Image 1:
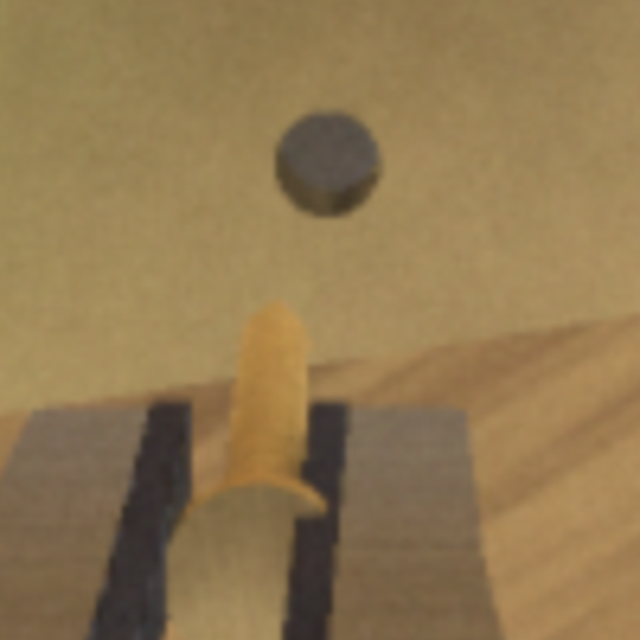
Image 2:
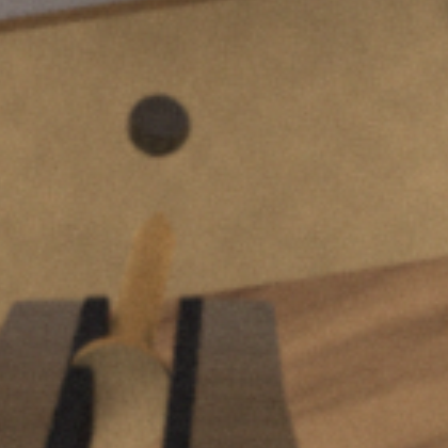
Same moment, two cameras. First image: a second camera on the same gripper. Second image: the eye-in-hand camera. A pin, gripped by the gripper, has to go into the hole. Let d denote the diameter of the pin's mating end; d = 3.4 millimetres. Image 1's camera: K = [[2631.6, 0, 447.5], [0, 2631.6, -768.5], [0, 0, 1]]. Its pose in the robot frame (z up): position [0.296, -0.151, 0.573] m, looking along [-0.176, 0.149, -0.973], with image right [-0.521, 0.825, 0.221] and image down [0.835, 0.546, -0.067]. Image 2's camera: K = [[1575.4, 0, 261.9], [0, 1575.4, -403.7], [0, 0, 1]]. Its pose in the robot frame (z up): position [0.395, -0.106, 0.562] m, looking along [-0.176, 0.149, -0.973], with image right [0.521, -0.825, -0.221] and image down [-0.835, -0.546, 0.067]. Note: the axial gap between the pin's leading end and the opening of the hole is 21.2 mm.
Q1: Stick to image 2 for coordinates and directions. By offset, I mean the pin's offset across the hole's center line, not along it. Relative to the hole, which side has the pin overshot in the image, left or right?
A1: Right

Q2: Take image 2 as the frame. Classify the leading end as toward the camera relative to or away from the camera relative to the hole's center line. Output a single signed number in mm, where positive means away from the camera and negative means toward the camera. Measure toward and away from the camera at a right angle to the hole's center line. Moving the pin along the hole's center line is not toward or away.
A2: -0.6

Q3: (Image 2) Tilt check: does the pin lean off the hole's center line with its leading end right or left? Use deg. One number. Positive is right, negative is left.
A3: +2.1

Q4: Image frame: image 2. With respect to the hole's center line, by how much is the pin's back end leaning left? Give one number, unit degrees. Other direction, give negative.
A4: +2.1
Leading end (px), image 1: (277, 304)
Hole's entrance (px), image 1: (327, 164)
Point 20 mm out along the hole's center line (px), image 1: (310, 289)
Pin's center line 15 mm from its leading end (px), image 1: (267, 428)
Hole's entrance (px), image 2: (158, 125)
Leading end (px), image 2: (161, 213)
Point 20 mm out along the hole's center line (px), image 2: (143, 211)
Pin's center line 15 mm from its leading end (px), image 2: (141, 297)
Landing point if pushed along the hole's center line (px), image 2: (174, 122)
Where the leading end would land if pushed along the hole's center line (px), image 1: (300, 170)
